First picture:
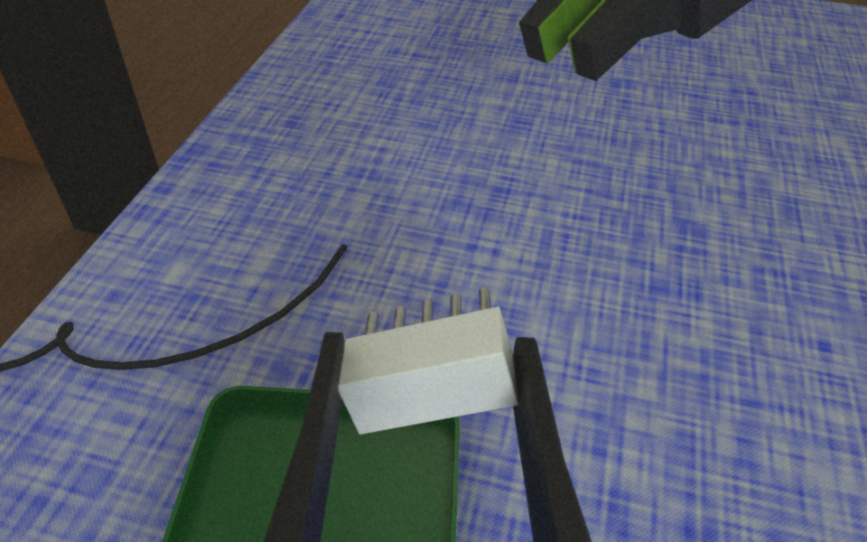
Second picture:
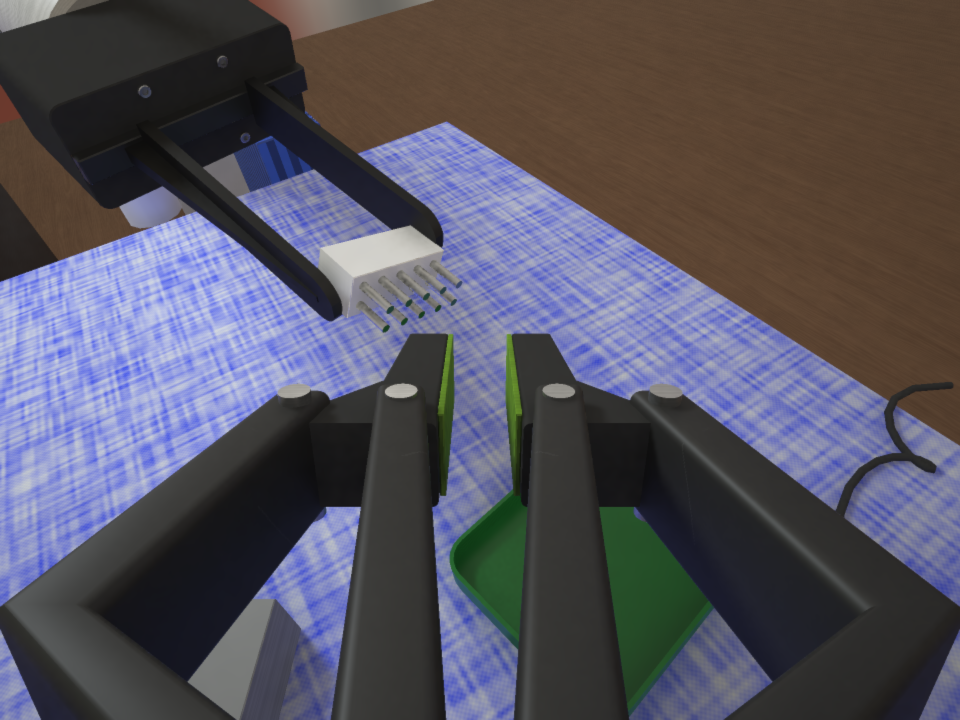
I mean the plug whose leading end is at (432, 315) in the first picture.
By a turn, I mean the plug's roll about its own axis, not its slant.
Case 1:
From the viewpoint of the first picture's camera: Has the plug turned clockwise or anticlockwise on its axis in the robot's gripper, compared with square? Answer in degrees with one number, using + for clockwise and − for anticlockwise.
-18

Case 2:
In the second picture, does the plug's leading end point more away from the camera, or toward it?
toward

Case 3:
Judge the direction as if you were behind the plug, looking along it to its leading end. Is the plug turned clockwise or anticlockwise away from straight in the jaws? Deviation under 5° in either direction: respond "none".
anticlockwise

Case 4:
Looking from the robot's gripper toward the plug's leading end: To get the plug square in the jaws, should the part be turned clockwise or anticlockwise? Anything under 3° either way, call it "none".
clockwise

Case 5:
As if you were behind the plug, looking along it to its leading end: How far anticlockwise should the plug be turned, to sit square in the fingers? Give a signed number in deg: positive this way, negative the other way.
-18
